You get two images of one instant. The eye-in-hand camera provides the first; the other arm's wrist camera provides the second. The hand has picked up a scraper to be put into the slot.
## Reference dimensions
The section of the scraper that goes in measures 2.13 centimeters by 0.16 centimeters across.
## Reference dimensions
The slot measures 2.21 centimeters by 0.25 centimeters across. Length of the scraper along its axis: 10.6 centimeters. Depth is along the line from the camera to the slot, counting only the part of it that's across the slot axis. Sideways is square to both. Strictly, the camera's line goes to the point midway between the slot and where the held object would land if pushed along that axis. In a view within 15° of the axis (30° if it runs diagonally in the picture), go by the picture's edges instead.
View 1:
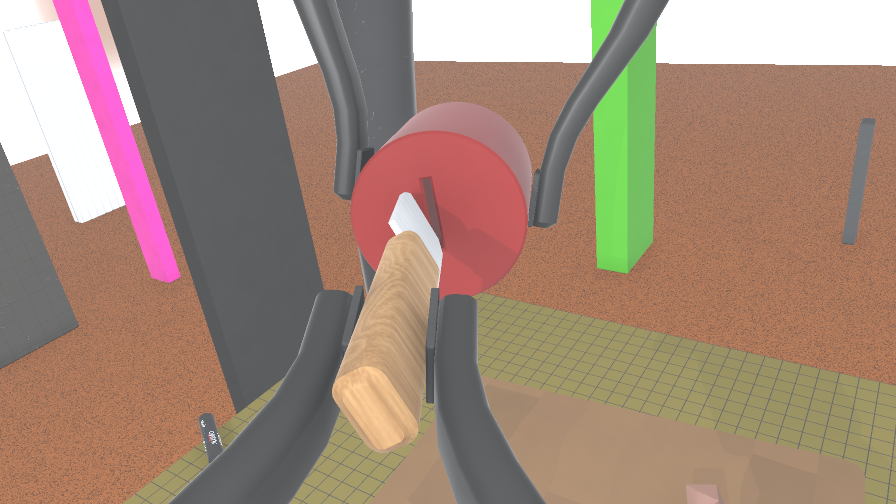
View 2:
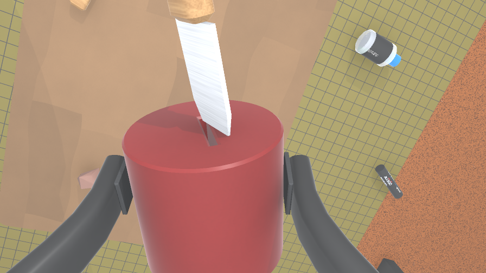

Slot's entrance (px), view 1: (432, 215)
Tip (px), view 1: (423, 217)
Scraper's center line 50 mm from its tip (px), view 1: (408, 278)
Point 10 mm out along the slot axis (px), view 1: (427, 226)
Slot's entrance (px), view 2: (207, 129)
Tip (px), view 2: (215, 127)
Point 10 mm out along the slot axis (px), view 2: (204, 101)
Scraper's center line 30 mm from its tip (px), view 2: (197, 38)
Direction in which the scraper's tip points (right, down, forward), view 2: [0.14, 0.86, 0.49]
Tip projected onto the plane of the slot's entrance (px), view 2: (215, 128)
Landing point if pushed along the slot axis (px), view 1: (423, 216)
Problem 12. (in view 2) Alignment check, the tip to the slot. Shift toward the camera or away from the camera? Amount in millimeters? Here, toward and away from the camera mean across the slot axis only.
Toward, 0.5 mm
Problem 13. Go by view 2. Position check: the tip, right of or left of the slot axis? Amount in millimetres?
Right, 2.7 mm
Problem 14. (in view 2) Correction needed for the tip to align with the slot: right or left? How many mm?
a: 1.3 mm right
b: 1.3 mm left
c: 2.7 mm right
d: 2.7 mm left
d
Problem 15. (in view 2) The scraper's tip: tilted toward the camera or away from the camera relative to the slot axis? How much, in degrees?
Away, 2 degrees
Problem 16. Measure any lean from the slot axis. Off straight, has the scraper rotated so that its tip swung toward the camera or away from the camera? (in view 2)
Away from the camera
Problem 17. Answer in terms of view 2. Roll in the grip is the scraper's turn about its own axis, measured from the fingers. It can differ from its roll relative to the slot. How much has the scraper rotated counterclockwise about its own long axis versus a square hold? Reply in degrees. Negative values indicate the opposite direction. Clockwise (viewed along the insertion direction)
31
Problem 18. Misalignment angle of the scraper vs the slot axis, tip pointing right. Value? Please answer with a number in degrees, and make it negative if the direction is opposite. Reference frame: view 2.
6
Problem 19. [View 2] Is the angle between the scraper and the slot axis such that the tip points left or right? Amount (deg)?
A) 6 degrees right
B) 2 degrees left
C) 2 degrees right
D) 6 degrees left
A
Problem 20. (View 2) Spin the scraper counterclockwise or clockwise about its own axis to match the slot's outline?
Clockwise
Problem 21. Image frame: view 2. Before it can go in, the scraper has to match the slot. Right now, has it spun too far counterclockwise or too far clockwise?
counterclockwise
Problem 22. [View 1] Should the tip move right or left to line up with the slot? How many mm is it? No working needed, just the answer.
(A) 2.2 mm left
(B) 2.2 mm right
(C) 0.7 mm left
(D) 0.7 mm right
B
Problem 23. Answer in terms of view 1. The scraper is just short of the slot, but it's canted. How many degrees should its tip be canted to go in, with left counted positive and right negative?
-4°
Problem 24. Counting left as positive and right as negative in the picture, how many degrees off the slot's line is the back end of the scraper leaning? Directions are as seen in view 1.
-4°
